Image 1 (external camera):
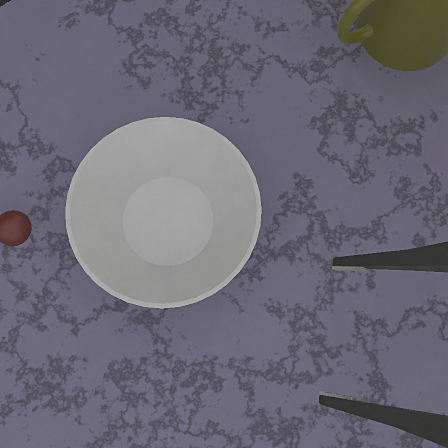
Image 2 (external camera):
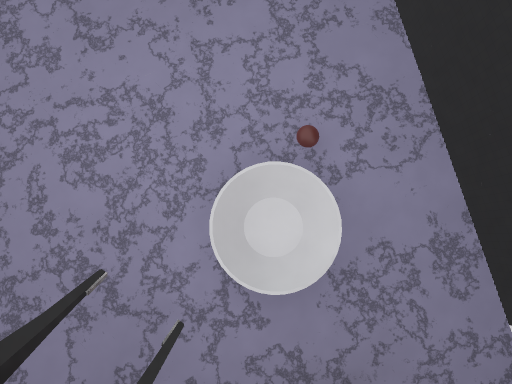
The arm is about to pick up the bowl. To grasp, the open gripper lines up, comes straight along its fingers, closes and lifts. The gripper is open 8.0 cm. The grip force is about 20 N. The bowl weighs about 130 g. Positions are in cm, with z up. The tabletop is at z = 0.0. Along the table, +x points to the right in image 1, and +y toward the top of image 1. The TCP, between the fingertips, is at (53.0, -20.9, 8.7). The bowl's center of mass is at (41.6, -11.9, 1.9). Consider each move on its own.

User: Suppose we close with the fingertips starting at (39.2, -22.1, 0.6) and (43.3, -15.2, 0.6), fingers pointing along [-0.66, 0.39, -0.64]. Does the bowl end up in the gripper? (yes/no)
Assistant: no

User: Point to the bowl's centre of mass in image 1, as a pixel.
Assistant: (166, 216)

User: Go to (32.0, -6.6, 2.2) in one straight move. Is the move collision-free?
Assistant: No
